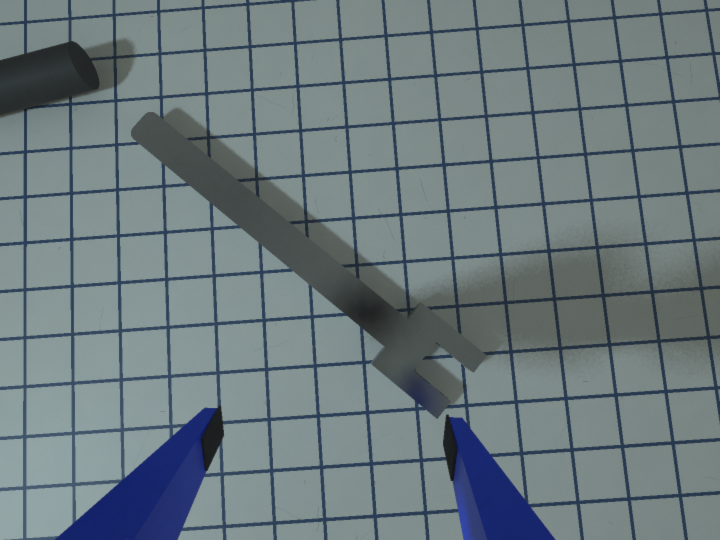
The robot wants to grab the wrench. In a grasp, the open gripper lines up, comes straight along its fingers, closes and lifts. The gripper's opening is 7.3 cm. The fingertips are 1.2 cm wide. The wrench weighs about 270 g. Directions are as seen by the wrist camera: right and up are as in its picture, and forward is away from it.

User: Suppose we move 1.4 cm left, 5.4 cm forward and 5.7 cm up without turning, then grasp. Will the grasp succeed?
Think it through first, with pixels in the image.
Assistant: Open fingertips: (231, 254) and (390, 259)
Their height above the table: 0.9 cm
Way in: clear.
The fingers overlap it by 0.3 cm from their tips.
They meet a corner or a slope.
That's too steep for friction to hold.
Answer: No.

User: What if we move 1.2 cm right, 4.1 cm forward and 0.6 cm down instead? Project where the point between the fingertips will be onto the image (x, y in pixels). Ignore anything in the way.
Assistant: (367, 402)

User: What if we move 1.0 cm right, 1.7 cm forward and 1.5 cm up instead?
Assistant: (362, 365)

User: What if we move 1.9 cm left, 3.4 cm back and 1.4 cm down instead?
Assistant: (247, 529)
